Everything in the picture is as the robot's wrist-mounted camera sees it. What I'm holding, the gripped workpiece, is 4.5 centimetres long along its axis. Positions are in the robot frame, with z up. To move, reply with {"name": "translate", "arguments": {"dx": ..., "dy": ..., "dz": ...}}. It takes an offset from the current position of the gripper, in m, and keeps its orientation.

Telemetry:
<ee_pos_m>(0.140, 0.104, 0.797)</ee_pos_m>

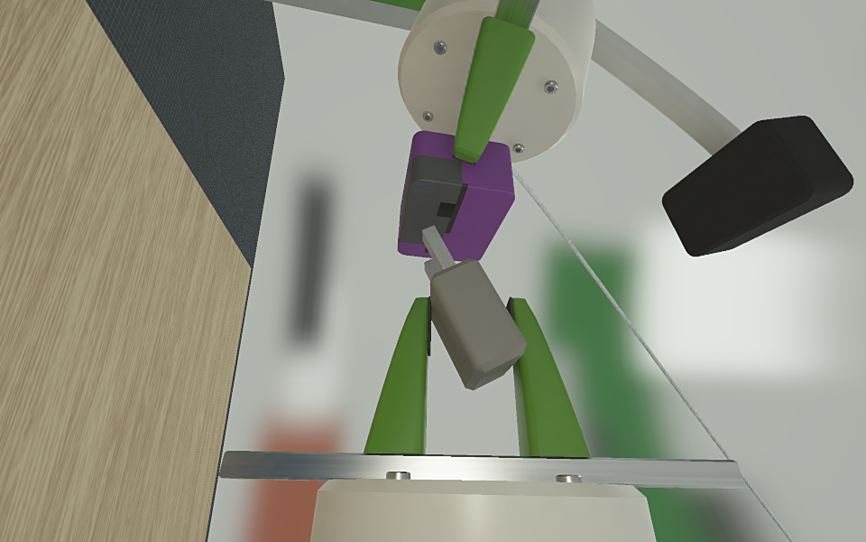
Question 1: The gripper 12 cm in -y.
{"name": "translate", "arguments": {"dx": 0.000, "dy": -0.120, "dz": 0.000}}
